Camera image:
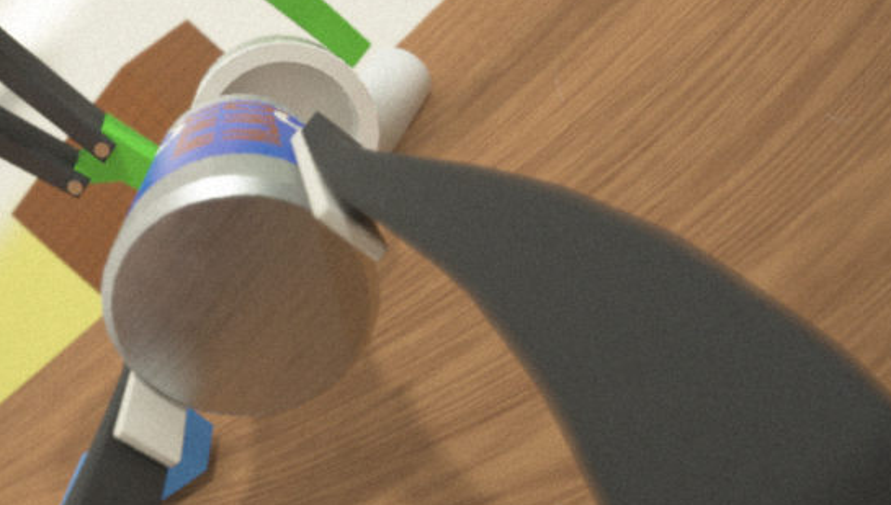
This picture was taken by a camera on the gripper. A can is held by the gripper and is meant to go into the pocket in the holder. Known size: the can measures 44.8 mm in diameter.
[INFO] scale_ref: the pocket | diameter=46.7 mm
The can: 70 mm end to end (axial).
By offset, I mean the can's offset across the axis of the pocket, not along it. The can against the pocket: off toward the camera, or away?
away
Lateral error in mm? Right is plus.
-13 mm
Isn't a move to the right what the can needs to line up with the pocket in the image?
Yes
